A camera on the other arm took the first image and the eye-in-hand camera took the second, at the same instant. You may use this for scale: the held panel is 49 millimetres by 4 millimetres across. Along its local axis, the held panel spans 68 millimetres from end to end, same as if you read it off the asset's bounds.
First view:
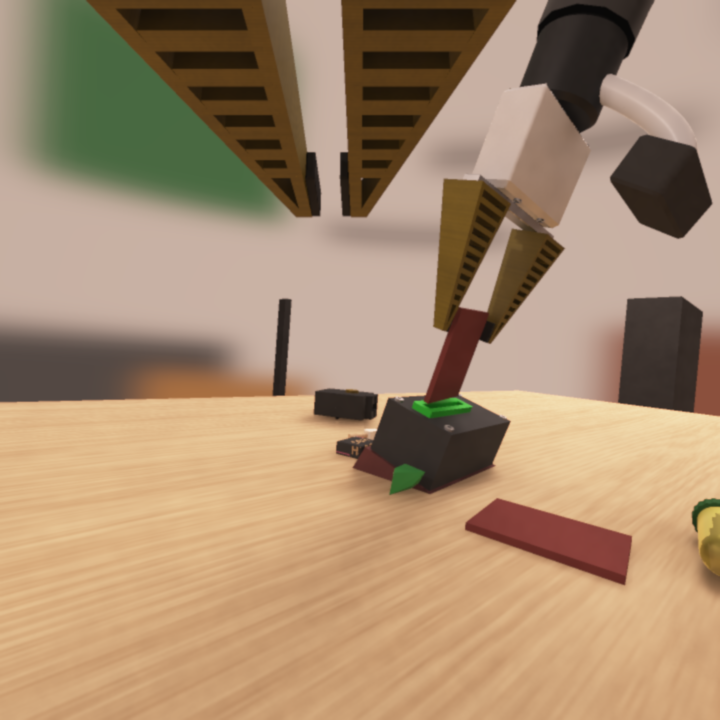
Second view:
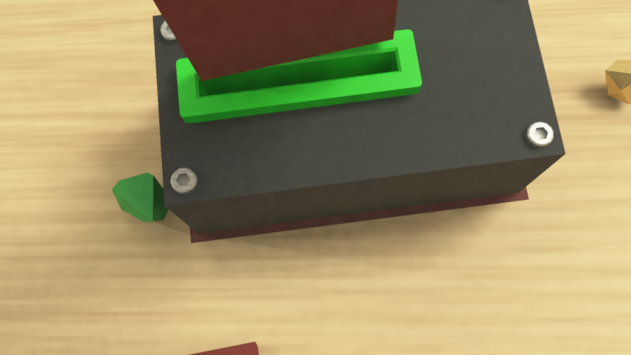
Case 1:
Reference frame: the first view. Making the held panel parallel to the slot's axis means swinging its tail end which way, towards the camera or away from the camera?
Away
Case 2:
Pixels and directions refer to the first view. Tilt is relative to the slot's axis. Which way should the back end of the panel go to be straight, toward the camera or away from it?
Away from the camera, by 2°.
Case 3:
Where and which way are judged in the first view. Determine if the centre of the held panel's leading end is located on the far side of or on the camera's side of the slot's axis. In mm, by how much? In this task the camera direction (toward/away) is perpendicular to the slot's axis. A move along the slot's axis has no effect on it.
1.9 mm to the far side
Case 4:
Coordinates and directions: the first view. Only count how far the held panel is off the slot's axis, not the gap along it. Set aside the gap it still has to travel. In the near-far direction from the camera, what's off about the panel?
It's too far from the camera.
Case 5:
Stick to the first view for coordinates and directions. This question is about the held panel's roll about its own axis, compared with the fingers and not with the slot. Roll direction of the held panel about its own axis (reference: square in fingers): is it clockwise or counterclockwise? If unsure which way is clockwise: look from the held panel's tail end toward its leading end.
Counterclockwise
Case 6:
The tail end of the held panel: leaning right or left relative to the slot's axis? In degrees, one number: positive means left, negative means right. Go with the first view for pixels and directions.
1
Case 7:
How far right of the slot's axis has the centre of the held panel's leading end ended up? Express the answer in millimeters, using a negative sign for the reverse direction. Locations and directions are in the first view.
-3.6
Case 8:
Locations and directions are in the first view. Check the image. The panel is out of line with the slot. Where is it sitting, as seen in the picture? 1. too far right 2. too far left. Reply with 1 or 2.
2
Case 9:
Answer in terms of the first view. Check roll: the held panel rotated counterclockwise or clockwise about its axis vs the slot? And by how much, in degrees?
4 degrees counterclockwise
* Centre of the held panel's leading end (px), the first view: (441, 398)
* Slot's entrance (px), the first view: (445, 404)
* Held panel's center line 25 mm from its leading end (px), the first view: (453, 367)
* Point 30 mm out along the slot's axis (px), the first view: (459, 366)
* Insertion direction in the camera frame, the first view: [-0.30, 0.93, 0.22]
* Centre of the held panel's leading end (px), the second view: (295, 53)
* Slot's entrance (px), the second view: (297, 72)
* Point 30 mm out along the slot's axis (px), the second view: (289, 11)
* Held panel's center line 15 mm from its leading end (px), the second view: (289, 24)
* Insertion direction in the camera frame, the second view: [0.04, 0.26, 0.96]
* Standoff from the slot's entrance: 2.4 mm
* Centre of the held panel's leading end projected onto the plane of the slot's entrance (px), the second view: (296, 57)
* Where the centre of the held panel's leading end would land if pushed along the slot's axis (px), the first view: (440, 401)
